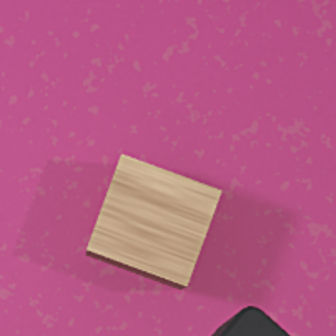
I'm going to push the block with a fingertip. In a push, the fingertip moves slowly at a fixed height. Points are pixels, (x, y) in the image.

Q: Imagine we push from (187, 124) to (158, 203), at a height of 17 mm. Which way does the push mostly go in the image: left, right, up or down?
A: down

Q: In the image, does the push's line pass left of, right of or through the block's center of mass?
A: Through it

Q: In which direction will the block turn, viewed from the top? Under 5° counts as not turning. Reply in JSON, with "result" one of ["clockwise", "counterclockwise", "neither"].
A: {"result": "neither"}
